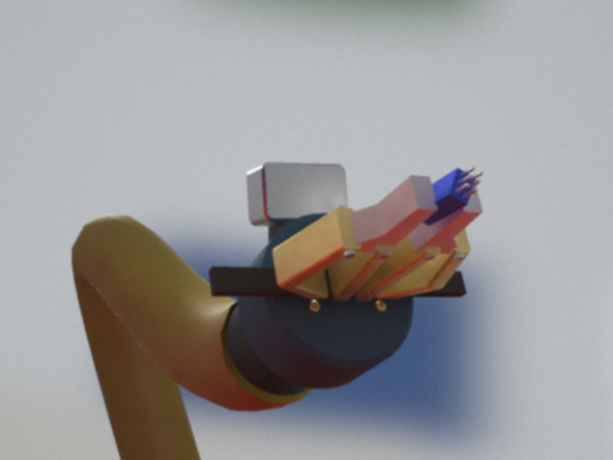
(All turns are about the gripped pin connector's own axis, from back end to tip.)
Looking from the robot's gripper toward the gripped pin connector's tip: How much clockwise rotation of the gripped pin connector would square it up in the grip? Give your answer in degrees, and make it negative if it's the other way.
27
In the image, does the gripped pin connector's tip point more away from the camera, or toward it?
Toward
